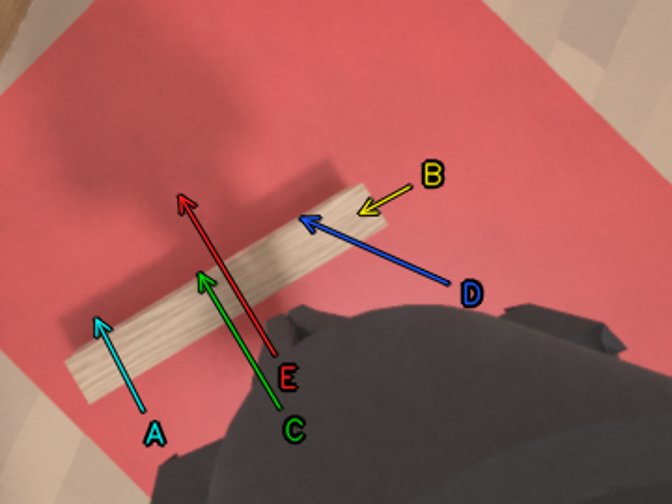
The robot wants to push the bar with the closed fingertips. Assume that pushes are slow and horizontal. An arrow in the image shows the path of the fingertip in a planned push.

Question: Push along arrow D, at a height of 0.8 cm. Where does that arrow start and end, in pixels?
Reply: From (448, 283) to (302, 218)

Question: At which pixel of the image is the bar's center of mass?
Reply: (225, 289)

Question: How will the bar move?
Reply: It slides, and turns counterclockwise by about 20° (seen from above).
